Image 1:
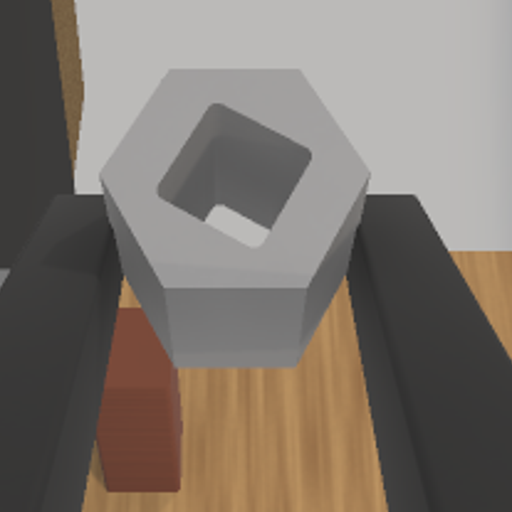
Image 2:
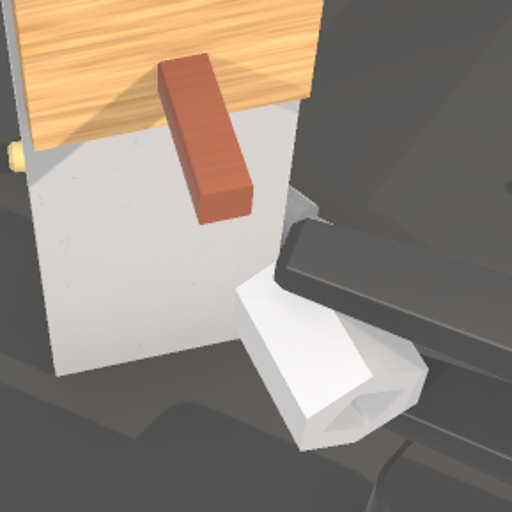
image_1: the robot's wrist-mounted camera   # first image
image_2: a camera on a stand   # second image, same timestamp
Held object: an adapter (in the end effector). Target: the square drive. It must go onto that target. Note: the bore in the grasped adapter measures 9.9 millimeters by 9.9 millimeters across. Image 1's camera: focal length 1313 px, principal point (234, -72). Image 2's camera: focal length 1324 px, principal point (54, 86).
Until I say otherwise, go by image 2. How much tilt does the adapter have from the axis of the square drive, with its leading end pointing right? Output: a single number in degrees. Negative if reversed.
-10

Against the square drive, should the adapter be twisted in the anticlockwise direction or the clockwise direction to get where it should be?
anticlockwise

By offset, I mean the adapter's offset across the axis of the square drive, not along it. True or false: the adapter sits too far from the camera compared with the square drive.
False
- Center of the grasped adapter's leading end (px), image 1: (234, 267)
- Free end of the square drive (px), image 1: (129, 346)
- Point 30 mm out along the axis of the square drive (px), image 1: (108, 201)
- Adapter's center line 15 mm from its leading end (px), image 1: (234, 209)
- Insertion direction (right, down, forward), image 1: [0.01, 0.69, 0.72]
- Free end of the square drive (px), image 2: (225, 205)
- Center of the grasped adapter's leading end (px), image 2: (289, 283)
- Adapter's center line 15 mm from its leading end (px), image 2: (336, 364)
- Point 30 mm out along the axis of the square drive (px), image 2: (276, 360)
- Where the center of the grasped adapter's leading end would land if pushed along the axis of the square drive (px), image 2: (247, 162)
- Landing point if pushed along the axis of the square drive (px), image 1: (236, 374)
